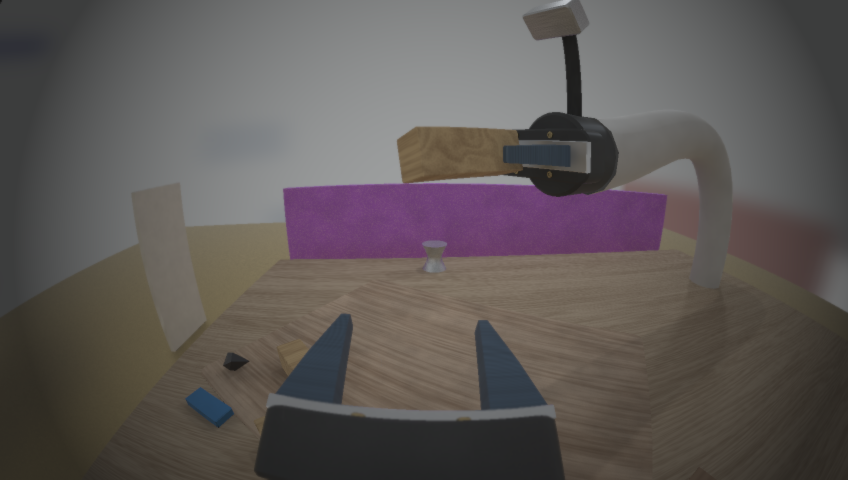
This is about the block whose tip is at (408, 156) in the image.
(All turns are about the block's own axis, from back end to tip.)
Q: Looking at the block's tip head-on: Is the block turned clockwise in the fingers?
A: No
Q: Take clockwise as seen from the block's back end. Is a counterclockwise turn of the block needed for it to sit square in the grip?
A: Yes
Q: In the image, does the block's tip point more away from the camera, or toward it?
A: Toward
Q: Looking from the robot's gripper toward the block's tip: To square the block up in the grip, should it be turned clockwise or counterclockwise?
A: Counterclockwise
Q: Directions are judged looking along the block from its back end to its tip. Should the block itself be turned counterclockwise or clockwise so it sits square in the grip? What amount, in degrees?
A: 13° counterclockwise
